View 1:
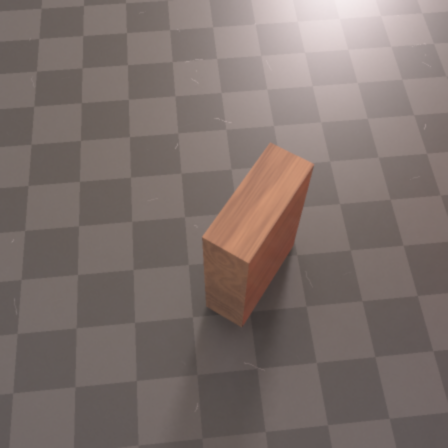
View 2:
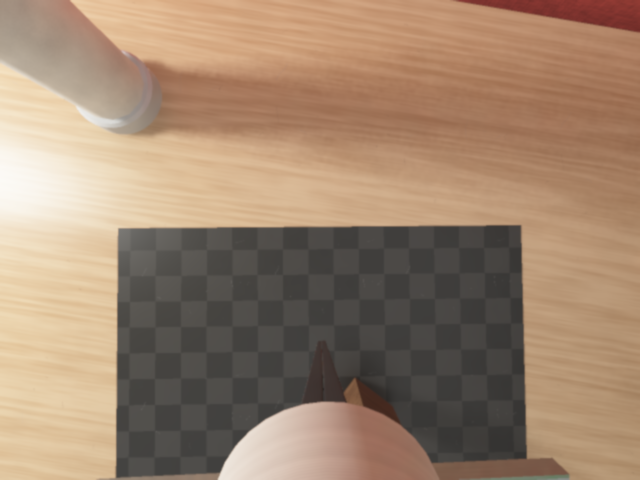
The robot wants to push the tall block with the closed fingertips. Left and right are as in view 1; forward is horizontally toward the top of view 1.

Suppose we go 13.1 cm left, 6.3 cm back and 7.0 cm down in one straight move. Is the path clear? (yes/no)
no
